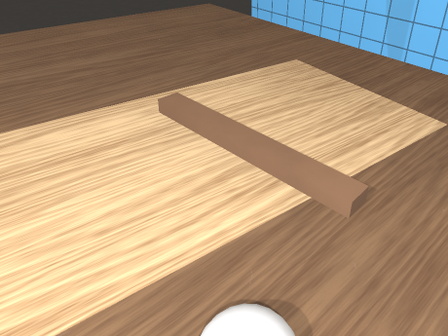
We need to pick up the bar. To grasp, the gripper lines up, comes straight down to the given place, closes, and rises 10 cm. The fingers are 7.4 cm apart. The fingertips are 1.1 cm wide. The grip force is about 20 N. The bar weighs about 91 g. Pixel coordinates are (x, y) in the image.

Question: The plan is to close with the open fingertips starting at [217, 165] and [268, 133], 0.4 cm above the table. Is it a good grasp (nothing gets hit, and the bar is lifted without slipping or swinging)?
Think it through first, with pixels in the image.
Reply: Way in: clear.
The fingers overlap it by 1.3 cm from their tips.
Width at the pads: 2.6 cm
Once gripped, the pads press on it head-on.
Weight: about 91 g
Center of mass: [245, 142], 0.1 cm horizontally from the middle of where it's gripped
The pads can hold that.
Answer: Yes.
